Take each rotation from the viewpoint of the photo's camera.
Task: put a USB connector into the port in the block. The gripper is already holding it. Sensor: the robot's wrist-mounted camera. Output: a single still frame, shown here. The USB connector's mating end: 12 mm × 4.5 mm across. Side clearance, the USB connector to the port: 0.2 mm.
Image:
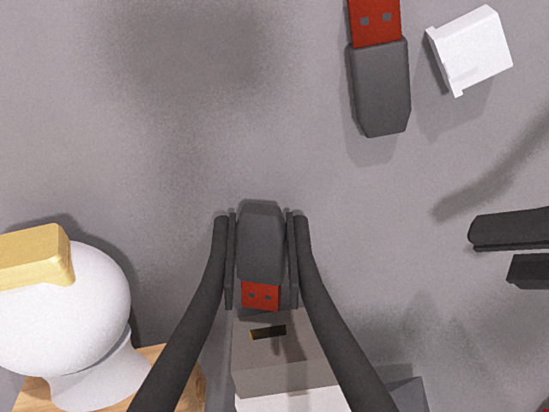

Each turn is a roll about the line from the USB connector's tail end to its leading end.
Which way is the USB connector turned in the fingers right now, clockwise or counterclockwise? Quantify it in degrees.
14° clockwise
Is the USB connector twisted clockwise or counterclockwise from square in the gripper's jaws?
clockwise
